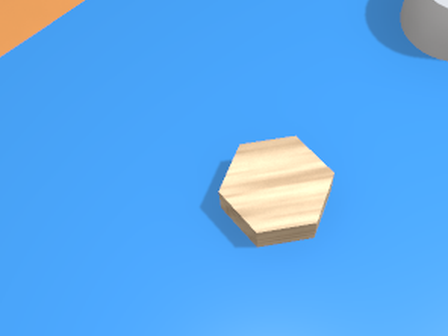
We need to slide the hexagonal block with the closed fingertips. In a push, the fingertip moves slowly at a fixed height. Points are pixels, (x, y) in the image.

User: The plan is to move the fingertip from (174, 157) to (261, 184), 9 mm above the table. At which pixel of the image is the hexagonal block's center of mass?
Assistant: (276, 190)

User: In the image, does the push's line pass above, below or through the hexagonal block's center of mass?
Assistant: Through it

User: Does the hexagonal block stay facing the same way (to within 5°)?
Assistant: Yes
